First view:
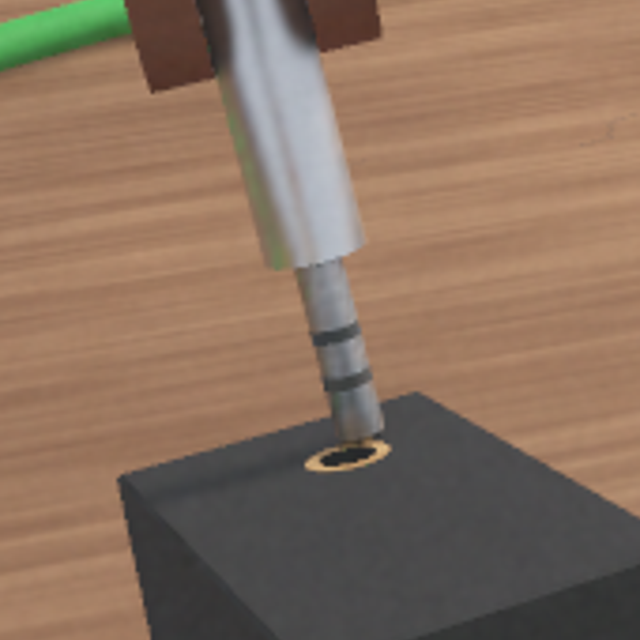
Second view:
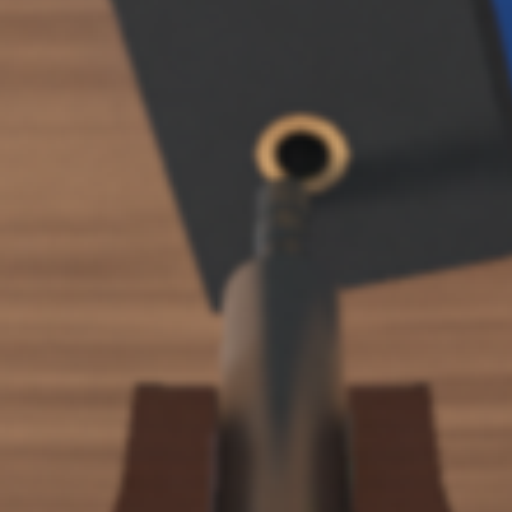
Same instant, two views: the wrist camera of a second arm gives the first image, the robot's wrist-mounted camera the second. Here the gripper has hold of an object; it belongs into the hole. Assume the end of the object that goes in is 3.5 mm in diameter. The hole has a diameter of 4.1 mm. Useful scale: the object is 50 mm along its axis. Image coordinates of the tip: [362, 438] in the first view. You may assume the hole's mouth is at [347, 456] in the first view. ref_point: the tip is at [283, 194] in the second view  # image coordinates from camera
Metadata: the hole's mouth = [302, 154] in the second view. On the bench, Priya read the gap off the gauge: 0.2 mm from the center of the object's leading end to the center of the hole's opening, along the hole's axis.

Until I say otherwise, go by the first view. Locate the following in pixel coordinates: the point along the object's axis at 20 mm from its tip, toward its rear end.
[294, 171]
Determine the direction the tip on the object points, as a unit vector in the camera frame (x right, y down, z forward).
[0.21, 0.96, 0.20]
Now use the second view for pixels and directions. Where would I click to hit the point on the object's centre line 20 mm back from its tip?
[282, 354]
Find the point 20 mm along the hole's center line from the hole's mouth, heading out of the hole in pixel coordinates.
[285, 316]
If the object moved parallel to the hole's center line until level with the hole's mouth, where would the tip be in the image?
[283, 192]
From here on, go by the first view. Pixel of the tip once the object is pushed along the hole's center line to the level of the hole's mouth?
[362, 441]
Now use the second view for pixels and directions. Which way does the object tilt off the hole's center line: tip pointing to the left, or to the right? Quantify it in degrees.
3.1° left
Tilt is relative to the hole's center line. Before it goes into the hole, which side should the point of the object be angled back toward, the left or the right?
It should be angled back toward the right.
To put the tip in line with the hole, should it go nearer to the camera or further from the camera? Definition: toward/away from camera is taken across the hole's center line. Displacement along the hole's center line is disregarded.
nearer
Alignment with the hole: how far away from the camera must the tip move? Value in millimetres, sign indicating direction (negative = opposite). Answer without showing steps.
-3.2
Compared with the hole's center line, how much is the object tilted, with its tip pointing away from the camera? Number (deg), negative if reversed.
1.4
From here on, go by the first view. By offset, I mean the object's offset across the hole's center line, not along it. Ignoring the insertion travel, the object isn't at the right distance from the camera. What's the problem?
It's too far from the camera.
